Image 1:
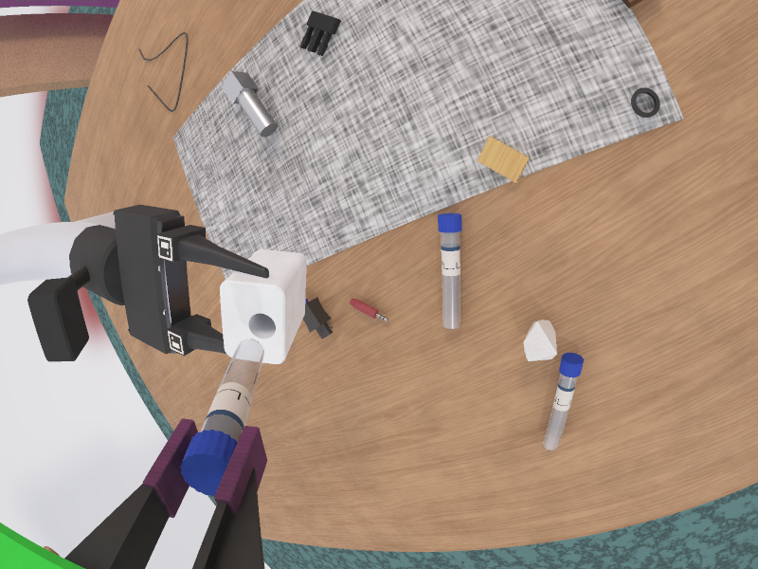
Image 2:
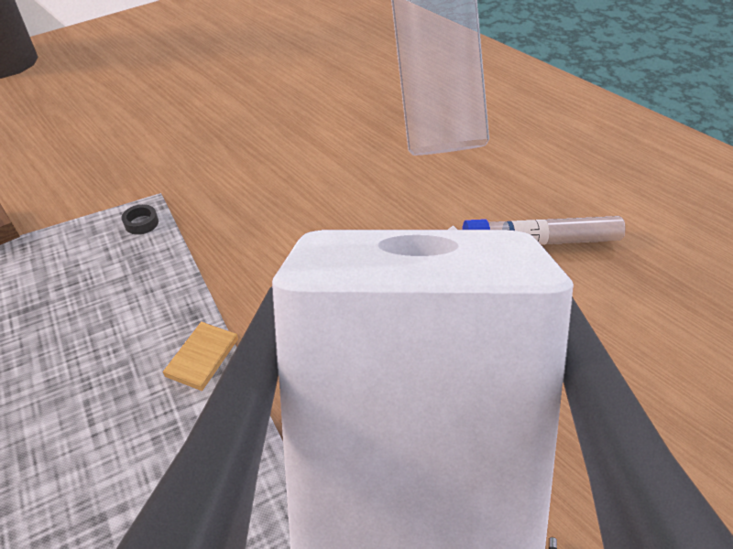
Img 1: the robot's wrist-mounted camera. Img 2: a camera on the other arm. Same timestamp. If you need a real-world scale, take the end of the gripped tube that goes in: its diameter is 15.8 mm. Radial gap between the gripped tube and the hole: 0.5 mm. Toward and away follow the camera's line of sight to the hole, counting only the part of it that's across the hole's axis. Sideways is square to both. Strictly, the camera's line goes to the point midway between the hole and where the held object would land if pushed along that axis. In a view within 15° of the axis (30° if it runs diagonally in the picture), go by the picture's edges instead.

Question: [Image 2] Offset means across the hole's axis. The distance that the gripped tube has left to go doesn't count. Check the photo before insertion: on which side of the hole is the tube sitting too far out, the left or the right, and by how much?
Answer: The right, 5.8 mm
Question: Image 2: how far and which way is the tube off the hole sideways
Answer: 5.8 mm right
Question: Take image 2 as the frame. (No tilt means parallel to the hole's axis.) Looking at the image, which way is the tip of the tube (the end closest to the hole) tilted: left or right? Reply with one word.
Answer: right
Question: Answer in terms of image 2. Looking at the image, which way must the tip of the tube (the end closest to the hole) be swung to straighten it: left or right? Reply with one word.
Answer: left
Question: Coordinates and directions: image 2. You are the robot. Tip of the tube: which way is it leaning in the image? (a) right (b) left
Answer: a
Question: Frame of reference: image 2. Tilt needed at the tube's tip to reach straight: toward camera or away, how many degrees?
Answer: Away, 8.8°
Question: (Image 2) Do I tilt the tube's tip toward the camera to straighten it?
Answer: No.
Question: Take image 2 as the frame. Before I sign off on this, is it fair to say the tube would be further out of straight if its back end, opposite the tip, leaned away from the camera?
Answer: Yes
